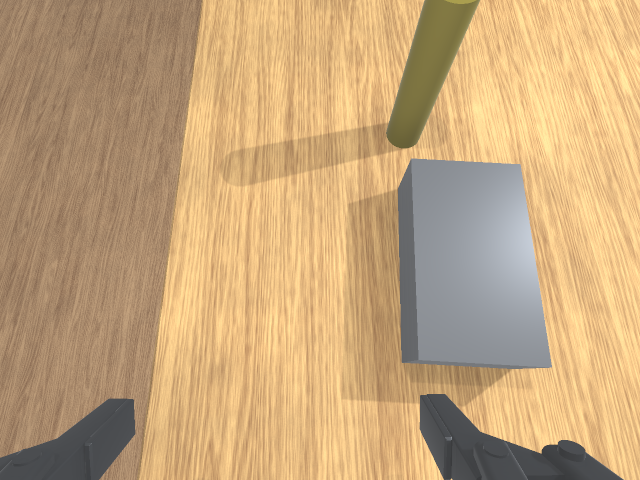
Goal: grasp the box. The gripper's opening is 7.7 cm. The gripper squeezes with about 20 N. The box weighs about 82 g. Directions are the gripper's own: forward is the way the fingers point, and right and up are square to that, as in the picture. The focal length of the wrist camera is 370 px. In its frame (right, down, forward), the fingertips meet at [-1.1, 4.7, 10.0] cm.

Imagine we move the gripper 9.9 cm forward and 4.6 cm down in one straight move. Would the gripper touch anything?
No.

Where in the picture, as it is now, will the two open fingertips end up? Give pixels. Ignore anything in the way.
[226, 395] and [366, 393]

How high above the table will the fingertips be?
1.9 cm
